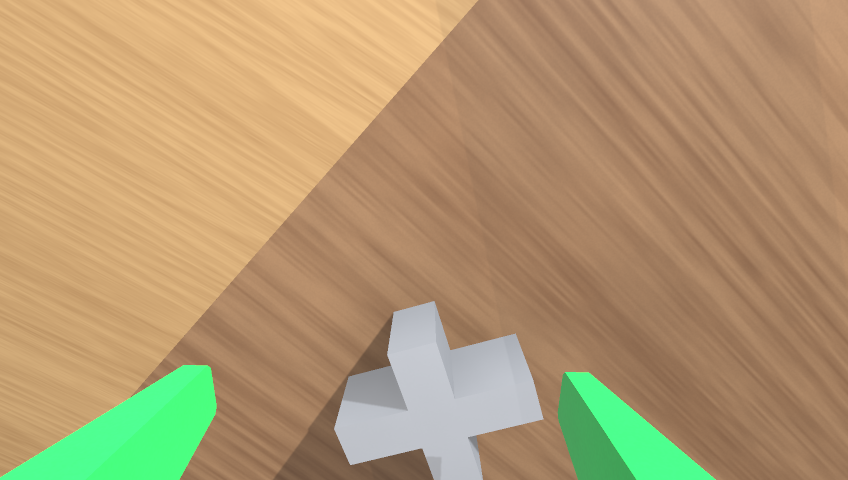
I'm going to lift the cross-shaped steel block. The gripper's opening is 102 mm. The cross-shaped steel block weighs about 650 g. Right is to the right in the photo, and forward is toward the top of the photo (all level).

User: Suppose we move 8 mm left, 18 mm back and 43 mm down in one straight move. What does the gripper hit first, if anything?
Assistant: The cross-shaped steel block

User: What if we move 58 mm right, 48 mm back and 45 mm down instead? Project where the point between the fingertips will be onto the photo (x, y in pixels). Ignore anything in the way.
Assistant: (535, 418)

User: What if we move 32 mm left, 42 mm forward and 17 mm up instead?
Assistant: (235, 282)

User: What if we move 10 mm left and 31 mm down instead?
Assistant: (365, 334)

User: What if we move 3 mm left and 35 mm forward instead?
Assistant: (373, 279)

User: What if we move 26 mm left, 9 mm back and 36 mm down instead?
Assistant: (326, 349)

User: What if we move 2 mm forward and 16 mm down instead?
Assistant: (391, 355)
